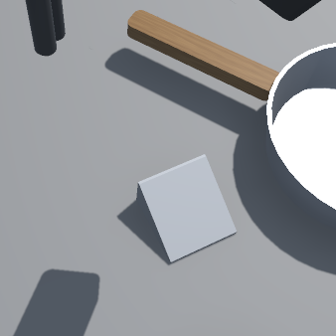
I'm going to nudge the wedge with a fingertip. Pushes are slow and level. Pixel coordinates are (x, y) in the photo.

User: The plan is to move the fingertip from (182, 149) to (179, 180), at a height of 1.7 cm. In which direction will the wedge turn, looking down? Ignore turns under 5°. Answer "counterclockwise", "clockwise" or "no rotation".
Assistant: no rotation
